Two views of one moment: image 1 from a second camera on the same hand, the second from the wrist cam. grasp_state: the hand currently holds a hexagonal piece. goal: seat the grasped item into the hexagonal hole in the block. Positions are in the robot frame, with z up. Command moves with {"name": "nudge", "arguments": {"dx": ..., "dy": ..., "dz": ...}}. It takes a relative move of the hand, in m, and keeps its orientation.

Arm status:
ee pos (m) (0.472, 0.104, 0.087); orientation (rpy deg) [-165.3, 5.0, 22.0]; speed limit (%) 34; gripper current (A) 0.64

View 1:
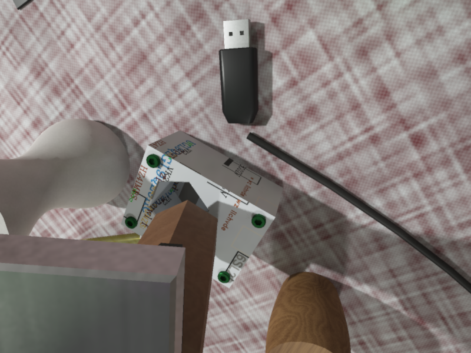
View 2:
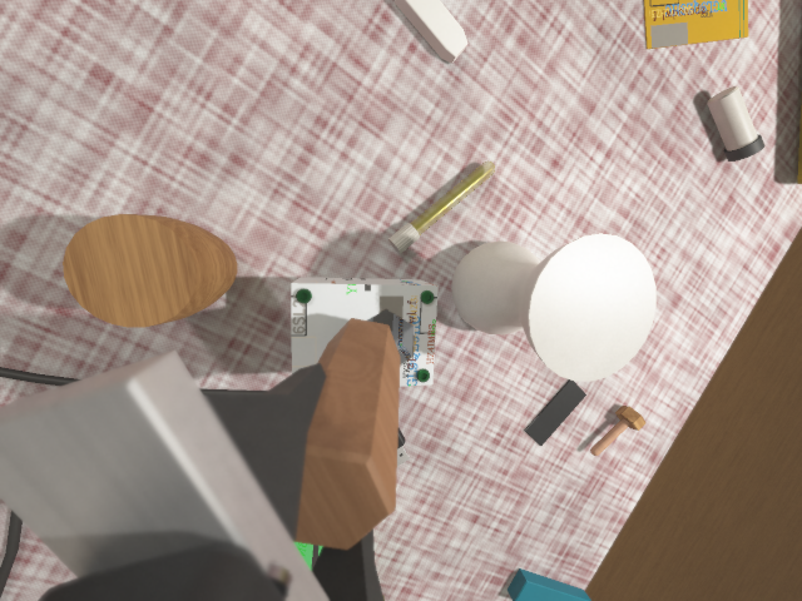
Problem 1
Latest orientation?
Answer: [-165.3, 5.0, 22.0]
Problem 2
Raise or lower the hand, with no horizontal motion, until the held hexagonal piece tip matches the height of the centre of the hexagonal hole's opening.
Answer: {"name": "nudge", "arguments": {"dx": 0.000, "dy": 0.000, "dz": -0.010}}
